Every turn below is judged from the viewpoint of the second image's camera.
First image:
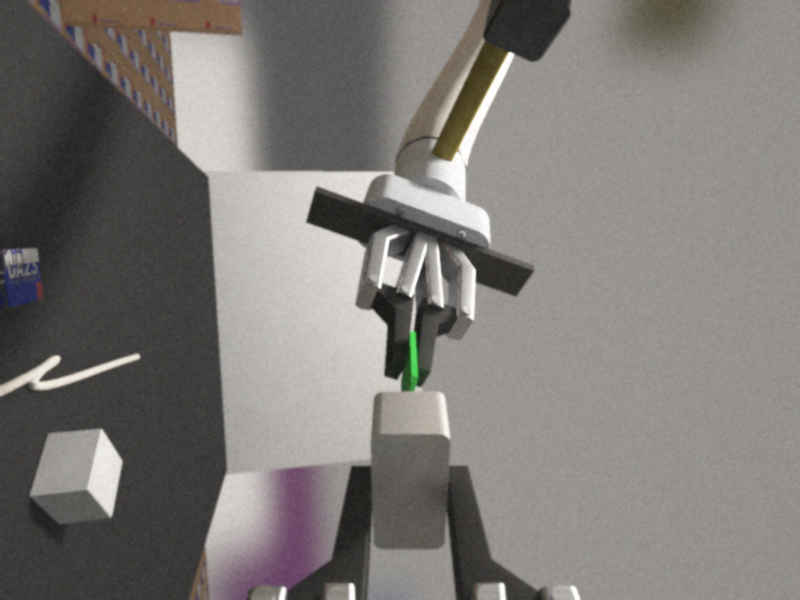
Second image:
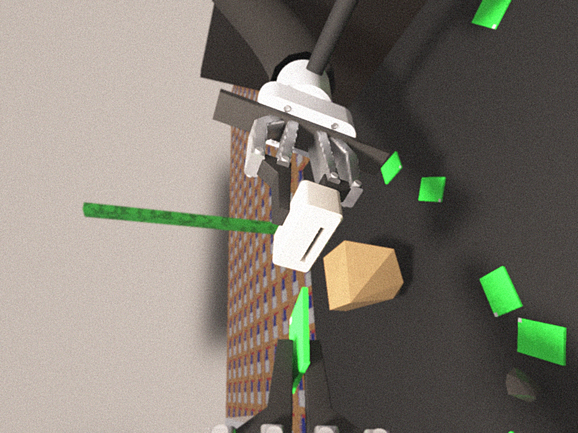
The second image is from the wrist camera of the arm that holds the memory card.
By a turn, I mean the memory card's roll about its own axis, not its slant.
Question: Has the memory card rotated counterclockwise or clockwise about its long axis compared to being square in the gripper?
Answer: clockwise
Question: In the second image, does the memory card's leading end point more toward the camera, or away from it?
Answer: away
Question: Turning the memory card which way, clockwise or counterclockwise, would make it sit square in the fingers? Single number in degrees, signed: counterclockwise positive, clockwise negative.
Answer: +12
